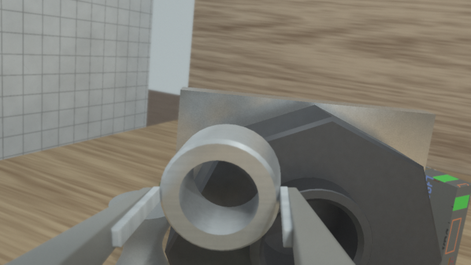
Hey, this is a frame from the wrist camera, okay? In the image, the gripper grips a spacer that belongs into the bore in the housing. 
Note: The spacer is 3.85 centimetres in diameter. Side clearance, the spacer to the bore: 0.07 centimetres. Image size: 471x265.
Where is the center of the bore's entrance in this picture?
[312, 248]
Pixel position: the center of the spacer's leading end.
[227, 175]
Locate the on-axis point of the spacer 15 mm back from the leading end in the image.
[221, 192]
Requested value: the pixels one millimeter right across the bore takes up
2.4
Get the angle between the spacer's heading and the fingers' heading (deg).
6.7°
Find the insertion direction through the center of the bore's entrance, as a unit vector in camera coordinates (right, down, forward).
[-0.13, -0.19, 0.97]
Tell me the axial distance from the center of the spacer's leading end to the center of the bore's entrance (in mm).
5.0 mm
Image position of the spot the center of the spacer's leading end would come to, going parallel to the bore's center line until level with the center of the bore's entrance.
[227, 170]
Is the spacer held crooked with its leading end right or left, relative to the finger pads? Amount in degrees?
Right, 2.1°
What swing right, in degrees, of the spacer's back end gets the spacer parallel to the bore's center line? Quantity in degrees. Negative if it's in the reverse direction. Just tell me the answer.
+9.9
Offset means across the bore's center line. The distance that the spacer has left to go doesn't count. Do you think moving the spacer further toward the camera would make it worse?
Yes
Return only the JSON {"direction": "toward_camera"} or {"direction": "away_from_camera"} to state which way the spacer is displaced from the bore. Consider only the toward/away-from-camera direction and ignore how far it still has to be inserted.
{"direction": "toward_camera"}
